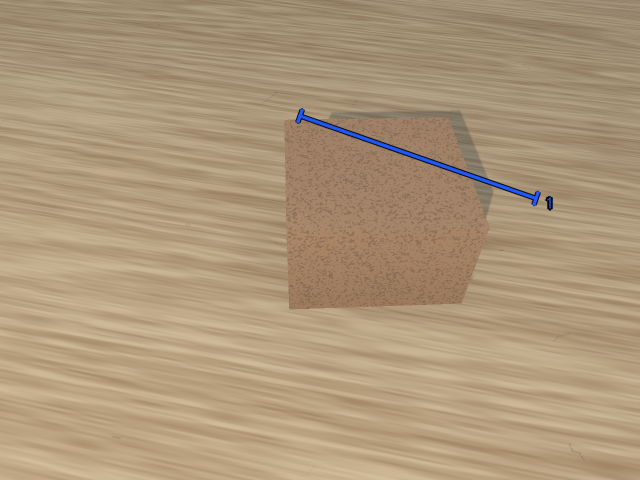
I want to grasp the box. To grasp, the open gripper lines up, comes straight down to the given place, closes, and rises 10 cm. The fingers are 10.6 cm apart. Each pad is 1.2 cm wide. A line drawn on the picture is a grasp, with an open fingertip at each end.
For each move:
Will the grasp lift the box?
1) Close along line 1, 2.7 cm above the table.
No
